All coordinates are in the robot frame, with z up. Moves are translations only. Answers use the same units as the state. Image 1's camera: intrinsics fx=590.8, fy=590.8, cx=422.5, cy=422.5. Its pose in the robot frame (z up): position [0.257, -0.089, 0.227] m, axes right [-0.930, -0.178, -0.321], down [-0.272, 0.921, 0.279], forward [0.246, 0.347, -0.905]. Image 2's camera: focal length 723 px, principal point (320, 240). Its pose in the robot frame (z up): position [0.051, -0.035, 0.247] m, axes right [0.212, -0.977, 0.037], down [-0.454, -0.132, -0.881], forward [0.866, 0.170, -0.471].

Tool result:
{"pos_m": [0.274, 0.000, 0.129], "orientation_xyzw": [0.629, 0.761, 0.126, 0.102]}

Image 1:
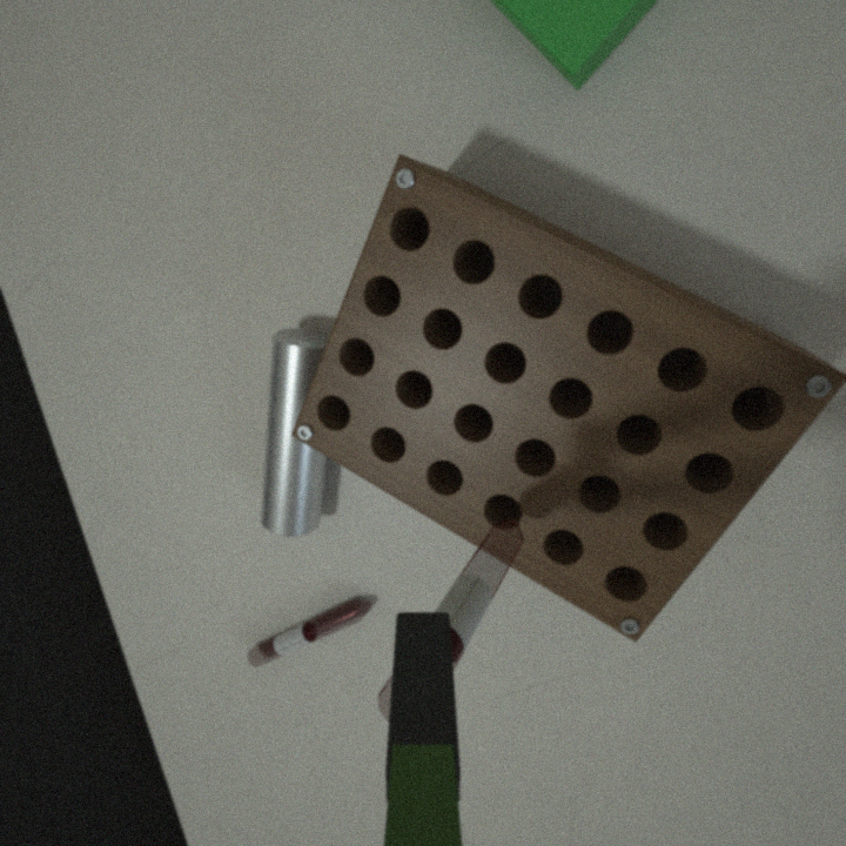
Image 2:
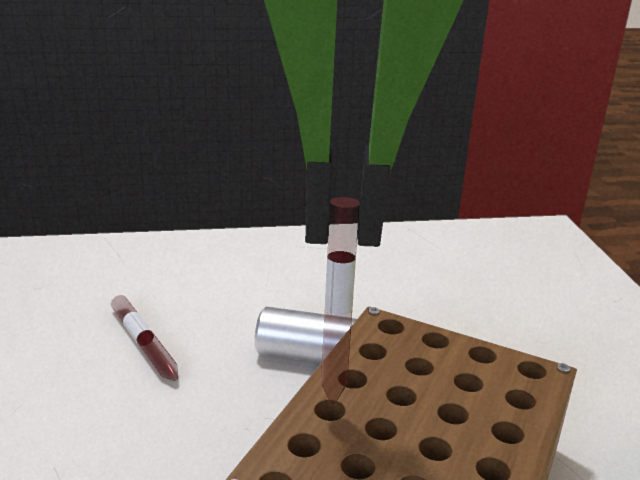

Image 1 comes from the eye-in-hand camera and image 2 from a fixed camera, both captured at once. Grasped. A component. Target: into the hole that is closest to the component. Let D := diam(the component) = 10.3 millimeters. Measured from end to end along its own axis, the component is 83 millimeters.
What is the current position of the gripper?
[0.274, 0.000, 0.129]

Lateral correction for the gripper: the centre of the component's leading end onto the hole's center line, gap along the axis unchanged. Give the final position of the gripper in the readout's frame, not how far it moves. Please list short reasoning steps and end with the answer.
Now at [0.274, 0.000, 0.129]
Move by [0.005, 0.002, 0.000]
x: 0.274 + 0.005 = 0.279
y: 0.000 + 0.002 = 0.002
z: 0.129 + 0.000 = 0.129
Answer: [0.279, 0.002, 0.129]

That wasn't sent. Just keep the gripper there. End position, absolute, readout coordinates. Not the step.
[0.274, 0.000, 0.129]
